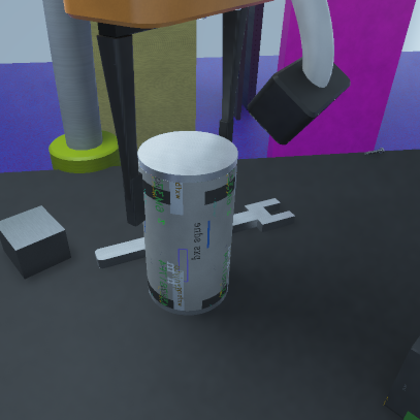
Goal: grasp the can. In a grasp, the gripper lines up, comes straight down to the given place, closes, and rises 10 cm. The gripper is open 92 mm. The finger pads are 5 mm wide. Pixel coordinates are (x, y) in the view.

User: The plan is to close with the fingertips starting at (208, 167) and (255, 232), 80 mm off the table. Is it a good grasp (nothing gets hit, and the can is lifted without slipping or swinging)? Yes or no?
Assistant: No
